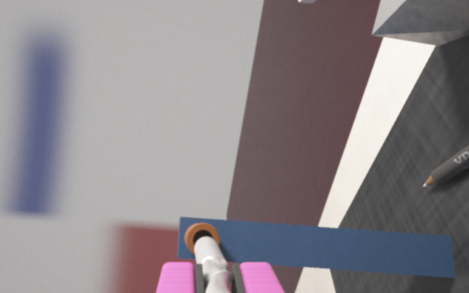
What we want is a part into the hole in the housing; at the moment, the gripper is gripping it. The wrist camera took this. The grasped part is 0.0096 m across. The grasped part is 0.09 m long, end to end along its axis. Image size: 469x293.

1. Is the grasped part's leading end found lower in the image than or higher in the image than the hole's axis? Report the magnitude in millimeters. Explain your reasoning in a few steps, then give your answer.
Leading end at [206, 248], hole at [203, 240]
Gap along the axis ≈ 29.8 mm
Pushed straight in, it lands at [200, 245]
Its miss has a component of 4.8 px toward the bottom of the picture
Scale that way ≈ 2.2 px/mm
Offset = 4.8 / 2.2 = 2.2 mm
Answer: Lower, 2.2 mm

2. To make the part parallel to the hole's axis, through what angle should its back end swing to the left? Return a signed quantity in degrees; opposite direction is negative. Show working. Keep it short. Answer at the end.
Leading end at [206, 248]
50 mm back along its center line: [217, 280]
If it were straight, that would be at [221, 258]
The difference has a component of 4.6 px to the left
At about 3.51 px/mm, that's 4.6 / 3.51 = 1.3 mm
Its back end leans asin(1.3 / 50) = 1° that way, so its leading end points to the right
Answer: -1

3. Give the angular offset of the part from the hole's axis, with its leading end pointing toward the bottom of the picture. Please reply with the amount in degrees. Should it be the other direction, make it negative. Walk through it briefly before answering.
Leading end at [206, 248]
50 mm back along its center line: [217, 280]
If it were straight, that would be at [221, 258]
The difference has a component of 22.4 px toward the bottom of the picture
At about 3.75 px/mm, that's 22.4 / 3.75 = 6.0 mm
Its back end leans asin(6.0 / 50) = 7° that way, so its leading end points toward the top of the picture
Answer: -7
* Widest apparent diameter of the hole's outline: 22 px
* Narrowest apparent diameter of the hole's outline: 21 px
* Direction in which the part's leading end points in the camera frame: [0.00, 0.15, 0.99]
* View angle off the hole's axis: 5 degrees
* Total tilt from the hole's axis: 7 degrees
